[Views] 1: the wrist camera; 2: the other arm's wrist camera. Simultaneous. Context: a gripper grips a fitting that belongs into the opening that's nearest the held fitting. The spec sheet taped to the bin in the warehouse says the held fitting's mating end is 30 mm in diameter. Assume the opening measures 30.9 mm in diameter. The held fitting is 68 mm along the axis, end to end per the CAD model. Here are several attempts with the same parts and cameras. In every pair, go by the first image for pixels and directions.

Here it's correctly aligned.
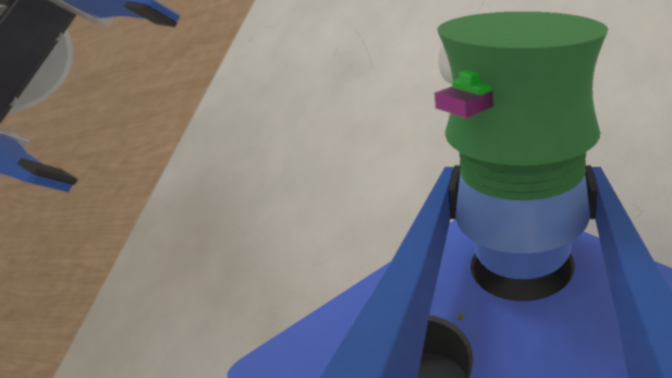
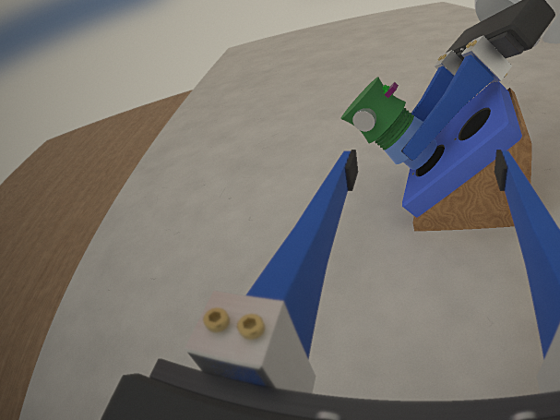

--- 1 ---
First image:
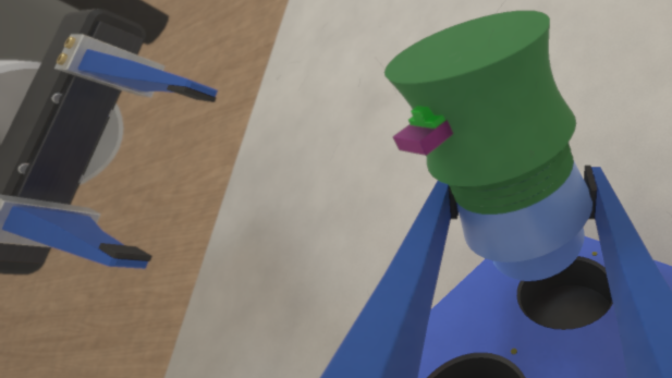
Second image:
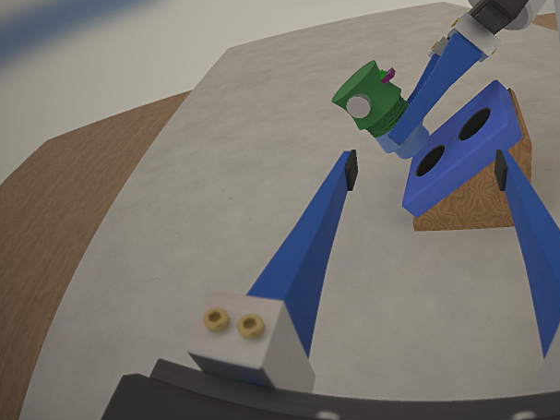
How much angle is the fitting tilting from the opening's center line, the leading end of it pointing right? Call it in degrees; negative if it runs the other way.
8
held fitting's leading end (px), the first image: (538, 245)
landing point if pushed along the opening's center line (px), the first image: (545, 291)

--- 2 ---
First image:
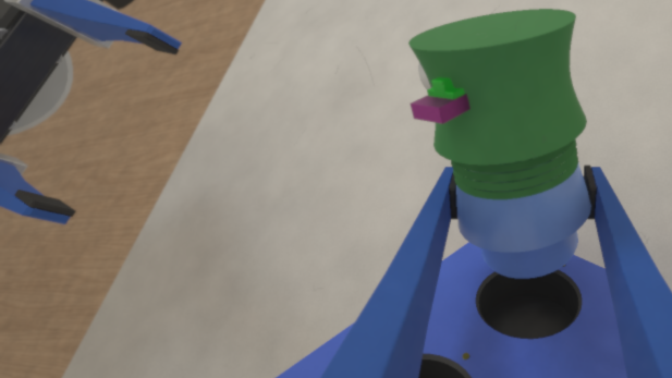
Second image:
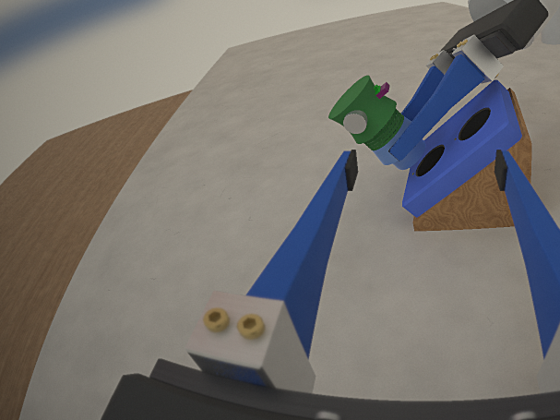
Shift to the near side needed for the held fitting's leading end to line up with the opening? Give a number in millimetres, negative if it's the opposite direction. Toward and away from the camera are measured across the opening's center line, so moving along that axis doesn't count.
6
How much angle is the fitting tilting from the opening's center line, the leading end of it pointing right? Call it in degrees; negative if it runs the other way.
8
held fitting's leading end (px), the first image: (530, 247)
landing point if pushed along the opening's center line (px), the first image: (530, 282)

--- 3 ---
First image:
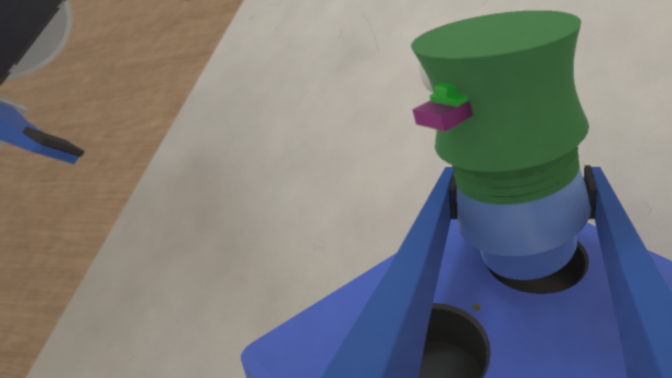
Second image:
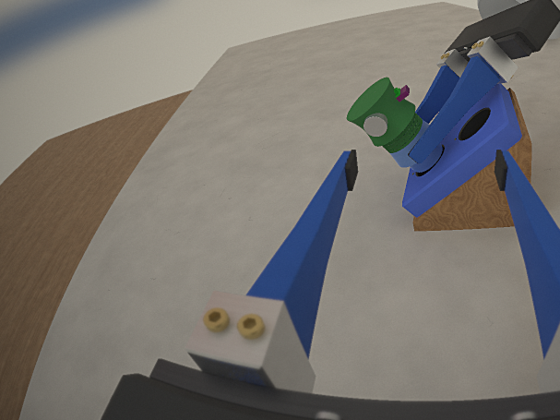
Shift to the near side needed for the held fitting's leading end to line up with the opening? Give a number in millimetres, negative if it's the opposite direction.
0
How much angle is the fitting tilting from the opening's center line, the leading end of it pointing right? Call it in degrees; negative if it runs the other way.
10
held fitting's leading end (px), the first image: (529, 247)
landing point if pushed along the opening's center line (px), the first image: (528, 255)

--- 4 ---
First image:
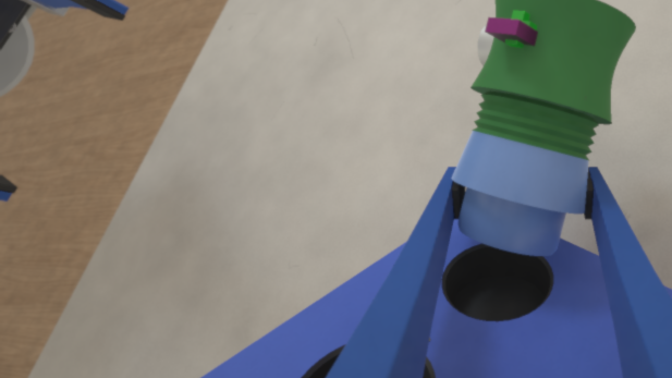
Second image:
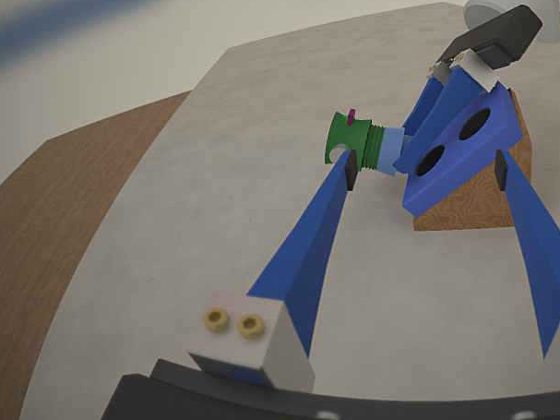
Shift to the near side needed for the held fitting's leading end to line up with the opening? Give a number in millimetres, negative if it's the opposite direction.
4
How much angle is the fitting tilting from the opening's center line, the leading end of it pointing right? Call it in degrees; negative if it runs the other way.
-16
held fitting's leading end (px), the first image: (506, 239)
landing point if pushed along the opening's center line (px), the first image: (506, 266)

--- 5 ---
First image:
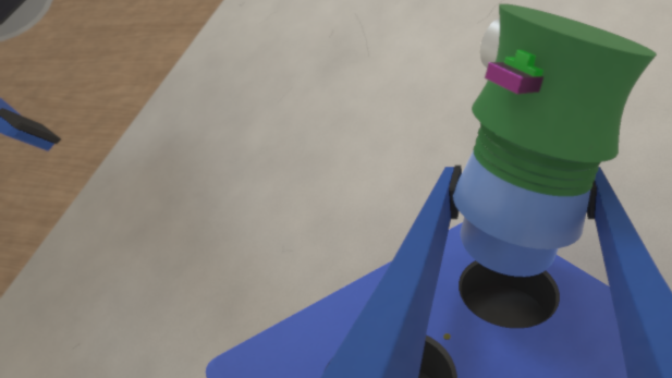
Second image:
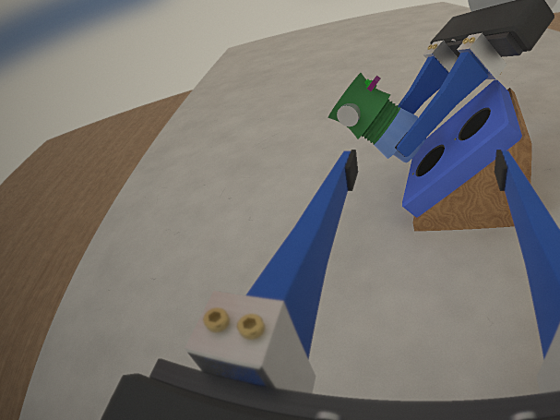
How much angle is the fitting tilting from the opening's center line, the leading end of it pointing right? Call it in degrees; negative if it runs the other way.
-6
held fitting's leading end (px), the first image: (506, 245)
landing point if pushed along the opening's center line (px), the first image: (498, 286)
